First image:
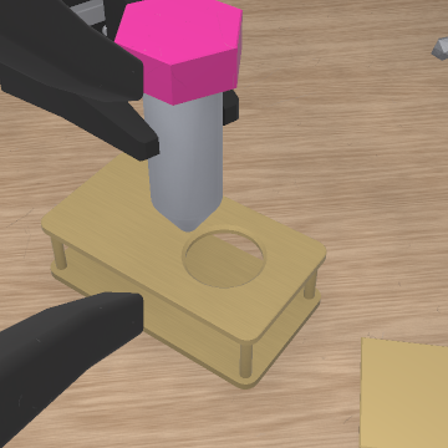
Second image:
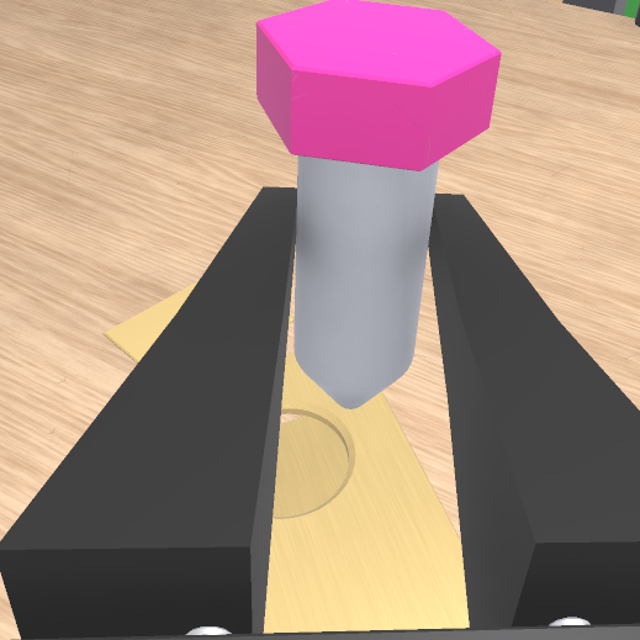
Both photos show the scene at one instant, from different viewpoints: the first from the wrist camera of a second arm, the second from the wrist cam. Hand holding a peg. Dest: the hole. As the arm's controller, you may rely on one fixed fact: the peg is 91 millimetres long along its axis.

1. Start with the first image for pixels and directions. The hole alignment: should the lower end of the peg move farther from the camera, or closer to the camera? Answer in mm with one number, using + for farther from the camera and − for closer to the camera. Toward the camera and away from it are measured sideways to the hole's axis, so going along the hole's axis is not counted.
6.0
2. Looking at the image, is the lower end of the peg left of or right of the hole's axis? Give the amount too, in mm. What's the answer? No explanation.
Left, 14.5 mm
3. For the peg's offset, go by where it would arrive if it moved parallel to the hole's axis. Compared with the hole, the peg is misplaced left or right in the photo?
Left
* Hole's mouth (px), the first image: (224, 255)
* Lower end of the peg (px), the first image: (188, 225)
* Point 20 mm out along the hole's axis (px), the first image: (224, 221)
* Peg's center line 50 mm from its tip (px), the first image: (184, 125)
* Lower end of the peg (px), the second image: (350, 397)
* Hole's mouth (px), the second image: (285, 454)
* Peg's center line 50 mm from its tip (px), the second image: (363, 224)
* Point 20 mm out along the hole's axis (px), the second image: (286, 399)
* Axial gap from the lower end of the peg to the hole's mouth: 24.1 mm
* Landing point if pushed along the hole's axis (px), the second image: (345, 464)
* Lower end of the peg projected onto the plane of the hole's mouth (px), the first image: (189, 266)
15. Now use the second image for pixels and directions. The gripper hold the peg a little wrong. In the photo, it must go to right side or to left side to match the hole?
Left side
